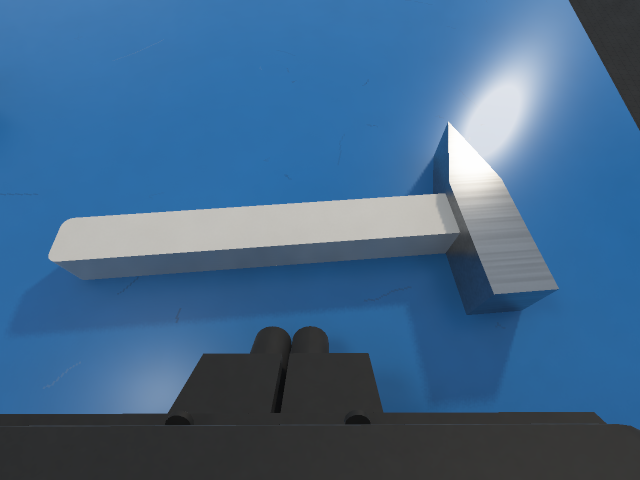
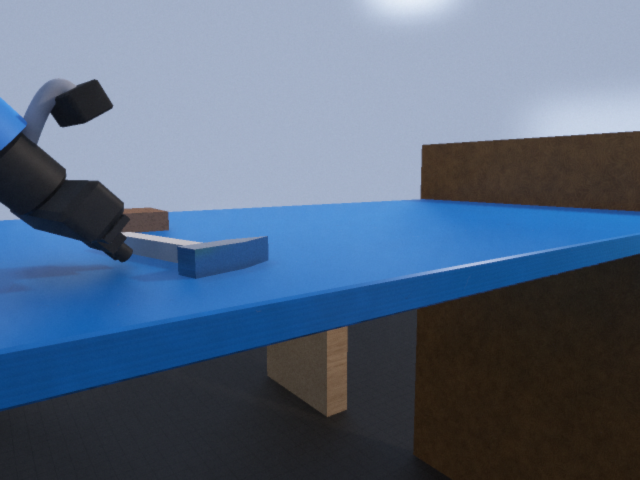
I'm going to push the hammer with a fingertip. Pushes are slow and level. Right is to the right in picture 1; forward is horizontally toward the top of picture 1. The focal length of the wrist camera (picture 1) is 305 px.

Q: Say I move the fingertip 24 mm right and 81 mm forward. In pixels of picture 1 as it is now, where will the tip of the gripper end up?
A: (348, 173)

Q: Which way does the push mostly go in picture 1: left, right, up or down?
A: up

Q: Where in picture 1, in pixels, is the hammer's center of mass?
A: (452, 225)

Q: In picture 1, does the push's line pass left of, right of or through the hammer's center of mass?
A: Left of it

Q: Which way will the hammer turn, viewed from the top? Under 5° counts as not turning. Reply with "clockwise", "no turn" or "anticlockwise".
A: clockwise
